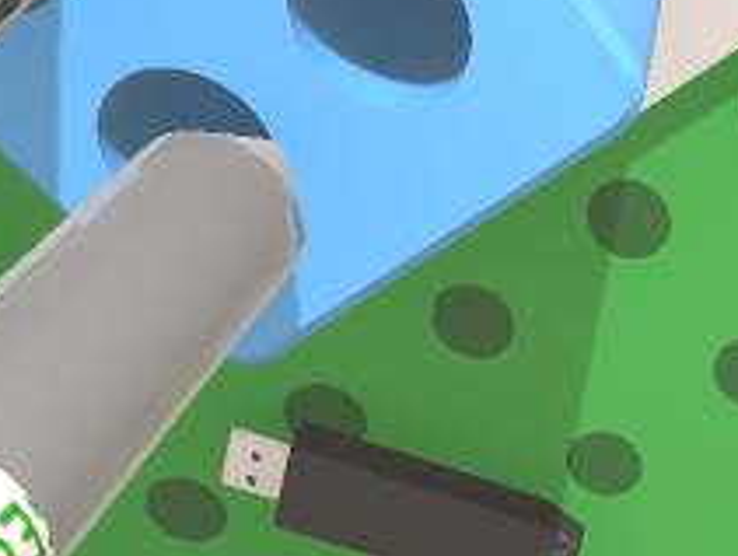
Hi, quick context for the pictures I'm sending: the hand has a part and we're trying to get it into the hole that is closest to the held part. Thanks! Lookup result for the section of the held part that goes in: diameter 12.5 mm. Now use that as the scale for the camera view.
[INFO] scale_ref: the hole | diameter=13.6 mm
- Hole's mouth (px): (190, 153)
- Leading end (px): (269, 158)
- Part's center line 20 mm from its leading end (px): (173, 261)
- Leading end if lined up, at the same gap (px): (185, 160)
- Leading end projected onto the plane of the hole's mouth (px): (274, 151)
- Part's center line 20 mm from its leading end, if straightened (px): (204, 261)

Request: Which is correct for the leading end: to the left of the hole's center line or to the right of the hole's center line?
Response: Right

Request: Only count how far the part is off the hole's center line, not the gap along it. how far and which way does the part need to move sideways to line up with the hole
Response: 6.5 mm left

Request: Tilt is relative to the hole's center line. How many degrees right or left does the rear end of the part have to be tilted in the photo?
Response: 6° right.
